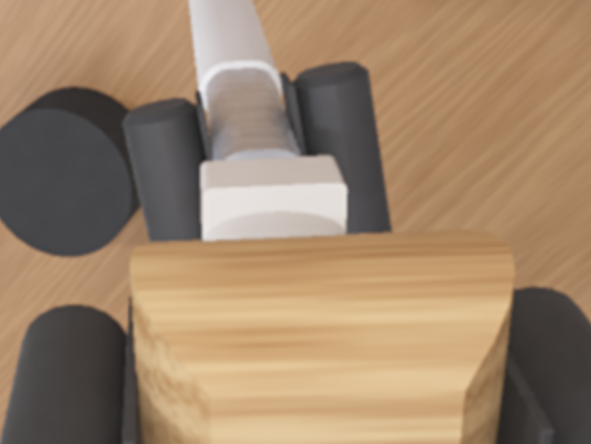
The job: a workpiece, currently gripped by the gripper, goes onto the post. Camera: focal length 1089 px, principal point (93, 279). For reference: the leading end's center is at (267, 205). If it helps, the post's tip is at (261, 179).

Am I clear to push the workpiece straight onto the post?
Yes. It's lined up and straight, so slide it straight on.
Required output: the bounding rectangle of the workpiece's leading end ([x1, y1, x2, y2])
[200, 154, 335, 254]
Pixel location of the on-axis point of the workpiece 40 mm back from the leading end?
(312, 400)
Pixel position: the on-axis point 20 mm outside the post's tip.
(277, 249)
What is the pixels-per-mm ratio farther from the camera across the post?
7.9
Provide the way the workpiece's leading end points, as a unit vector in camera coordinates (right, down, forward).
[0.05, -0.44, 0.90]
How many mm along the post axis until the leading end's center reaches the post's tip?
8.4 mm
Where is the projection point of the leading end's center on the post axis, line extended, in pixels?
(267, 206)
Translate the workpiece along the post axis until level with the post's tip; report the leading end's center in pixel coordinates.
(261, 178)
